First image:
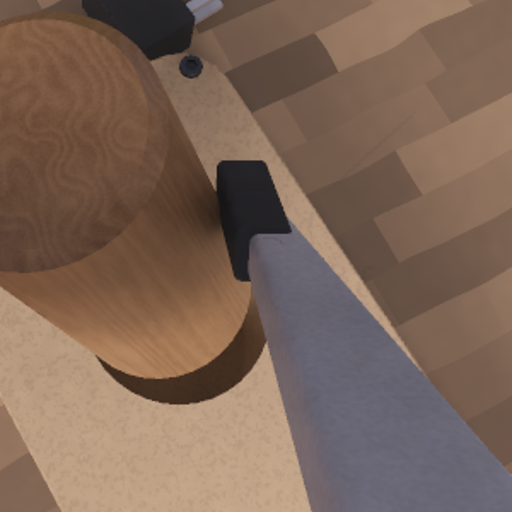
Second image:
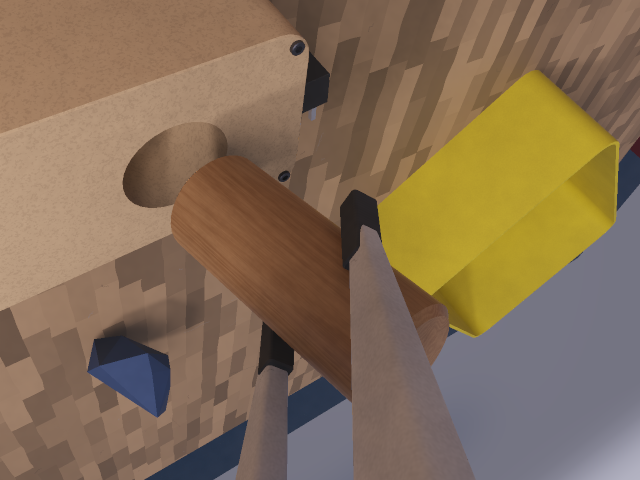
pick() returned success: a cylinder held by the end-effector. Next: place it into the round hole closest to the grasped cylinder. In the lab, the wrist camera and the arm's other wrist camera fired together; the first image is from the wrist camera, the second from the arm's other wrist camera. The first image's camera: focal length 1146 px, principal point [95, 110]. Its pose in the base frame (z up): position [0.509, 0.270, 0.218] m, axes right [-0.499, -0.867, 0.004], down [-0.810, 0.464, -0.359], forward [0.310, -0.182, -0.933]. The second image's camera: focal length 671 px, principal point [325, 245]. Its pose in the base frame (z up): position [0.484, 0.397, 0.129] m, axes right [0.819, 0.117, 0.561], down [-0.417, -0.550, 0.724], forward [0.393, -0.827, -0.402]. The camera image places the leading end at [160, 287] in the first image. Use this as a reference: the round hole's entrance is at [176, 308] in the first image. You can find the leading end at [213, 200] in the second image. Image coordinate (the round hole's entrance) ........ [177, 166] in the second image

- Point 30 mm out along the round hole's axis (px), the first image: [189, 272]
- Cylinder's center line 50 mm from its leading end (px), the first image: [88, 202]
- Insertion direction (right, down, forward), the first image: [0.00, 0.36, 0.93]
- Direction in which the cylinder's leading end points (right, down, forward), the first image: [0.24, 0.37, 0.90]
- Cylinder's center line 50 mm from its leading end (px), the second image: [330, 298]
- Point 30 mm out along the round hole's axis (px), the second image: [226, 237]
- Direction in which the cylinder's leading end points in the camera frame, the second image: [-0.68, -0.53, 0.50]
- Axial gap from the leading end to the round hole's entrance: 19.2 mm
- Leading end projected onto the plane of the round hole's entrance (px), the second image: [182, 156]
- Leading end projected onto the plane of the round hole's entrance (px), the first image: [155, 309]
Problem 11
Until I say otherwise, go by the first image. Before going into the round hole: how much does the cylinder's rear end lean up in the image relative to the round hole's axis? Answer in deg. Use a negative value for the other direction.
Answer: +1
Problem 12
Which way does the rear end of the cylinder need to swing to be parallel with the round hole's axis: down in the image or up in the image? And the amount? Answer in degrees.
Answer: Down, 1°
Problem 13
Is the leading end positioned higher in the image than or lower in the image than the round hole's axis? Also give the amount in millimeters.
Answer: Lower, 0.1 mm
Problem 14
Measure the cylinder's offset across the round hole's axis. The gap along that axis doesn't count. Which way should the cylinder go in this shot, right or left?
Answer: It should go right.
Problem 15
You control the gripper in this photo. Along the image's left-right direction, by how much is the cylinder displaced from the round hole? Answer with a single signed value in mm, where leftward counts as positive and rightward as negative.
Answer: +4.1 mm
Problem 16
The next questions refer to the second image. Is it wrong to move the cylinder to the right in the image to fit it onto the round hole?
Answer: Yes
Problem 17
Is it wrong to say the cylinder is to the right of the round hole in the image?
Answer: No
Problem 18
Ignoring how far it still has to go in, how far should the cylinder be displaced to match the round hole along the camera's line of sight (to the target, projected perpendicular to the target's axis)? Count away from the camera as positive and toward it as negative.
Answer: +2.8 mm
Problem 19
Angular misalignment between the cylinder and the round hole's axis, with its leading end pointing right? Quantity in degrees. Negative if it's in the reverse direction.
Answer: -12
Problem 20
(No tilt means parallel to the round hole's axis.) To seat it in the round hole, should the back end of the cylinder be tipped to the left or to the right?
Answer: left
